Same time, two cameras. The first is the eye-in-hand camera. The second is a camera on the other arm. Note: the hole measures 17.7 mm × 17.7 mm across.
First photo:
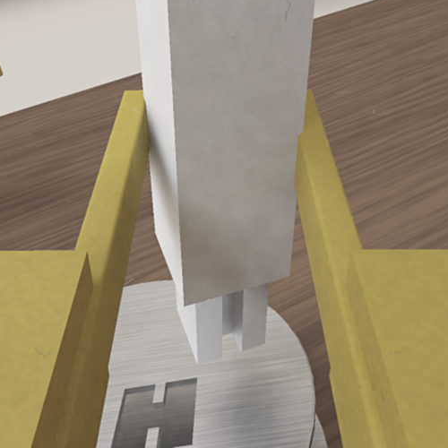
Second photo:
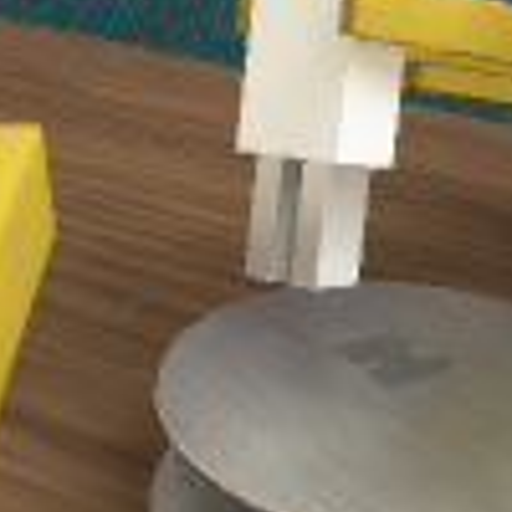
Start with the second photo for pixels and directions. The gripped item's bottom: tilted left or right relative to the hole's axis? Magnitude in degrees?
Left, 1°

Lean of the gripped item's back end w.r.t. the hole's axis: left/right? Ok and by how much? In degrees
Right, 1°

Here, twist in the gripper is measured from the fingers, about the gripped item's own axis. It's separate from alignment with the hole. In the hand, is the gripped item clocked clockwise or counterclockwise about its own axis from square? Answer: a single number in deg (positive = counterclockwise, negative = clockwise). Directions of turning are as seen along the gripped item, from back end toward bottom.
20

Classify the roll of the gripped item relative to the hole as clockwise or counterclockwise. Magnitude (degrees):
Counterclockwise, 20°

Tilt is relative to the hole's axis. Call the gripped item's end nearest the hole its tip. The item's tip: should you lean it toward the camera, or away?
away

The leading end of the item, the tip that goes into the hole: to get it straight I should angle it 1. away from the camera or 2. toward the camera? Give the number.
1

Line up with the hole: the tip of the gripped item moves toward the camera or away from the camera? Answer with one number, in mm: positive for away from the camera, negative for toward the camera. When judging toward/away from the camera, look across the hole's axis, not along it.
-5.5

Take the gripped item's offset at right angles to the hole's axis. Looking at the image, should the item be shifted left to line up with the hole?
No
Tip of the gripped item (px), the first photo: (219, 328)
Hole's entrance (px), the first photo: (155, 414)
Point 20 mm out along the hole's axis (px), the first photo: (131, 341)
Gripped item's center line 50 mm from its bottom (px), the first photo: (218, 144)
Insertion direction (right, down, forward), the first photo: [0.22, 0.92, 0.32]
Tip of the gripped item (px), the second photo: (301, 280)
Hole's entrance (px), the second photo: (394, 357)
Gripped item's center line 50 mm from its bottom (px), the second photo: (331, 14)
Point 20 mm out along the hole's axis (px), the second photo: (406, 259)
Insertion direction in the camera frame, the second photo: [-0.08, 0.93, 0.36]
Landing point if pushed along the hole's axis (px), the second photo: (297, 334)
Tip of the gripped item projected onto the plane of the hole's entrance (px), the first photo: (230, 366)
